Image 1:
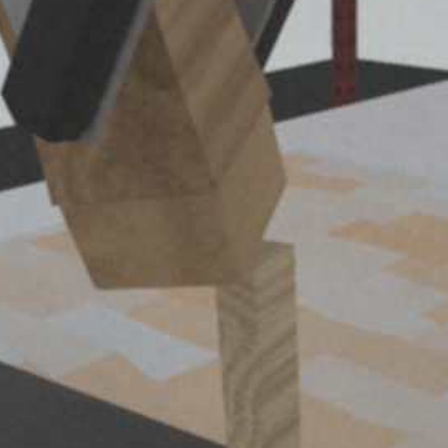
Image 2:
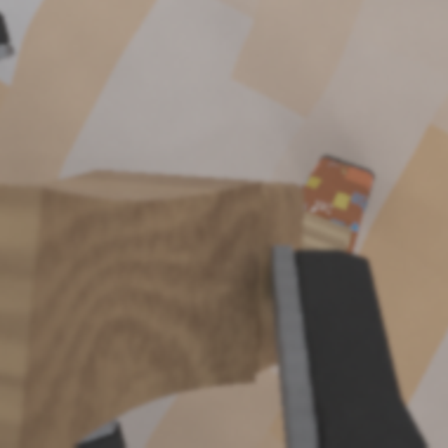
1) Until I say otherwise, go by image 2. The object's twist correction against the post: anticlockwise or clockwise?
The twist correction is clockwise.

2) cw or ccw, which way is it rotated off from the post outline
ccw

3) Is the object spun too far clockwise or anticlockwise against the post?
anticlockwise

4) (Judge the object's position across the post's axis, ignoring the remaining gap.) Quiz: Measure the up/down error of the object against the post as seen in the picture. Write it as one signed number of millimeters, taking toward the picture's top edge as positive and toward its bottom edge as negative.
+4 mm

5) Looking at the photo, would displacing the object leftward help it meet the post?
No

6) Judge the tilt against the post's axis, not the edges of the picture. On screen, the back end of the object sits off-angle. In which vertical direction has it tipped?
Up

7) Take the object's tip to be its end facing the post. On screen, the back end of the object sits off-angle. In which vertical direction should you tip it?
Down

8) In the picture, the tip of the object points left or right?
right

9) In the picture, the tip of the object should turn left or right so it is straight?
left

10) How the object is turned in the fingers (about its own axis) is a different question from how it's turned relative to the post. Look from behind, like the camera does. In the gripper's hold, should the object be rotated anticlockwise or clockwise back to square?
It should be rotated anticlockwise by 3 degrees.

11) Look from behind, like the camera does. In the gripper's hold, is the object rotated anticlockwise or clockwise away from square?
It's rotated clockwise by 3 degrees.

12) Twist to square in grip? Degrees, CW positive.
-3°
